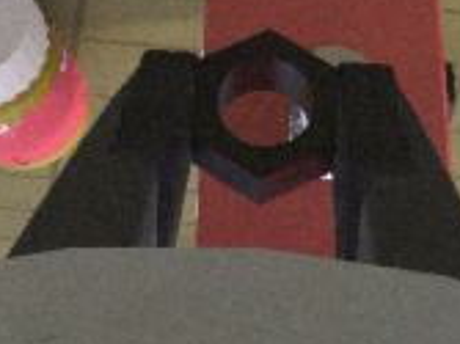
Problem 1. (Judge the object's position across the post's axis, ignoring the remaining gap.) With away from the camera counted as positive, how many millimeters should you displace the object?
12.3 mm

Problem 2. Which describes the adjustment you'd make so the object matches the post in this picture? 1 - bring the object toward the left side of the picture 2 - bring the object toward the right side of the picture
2
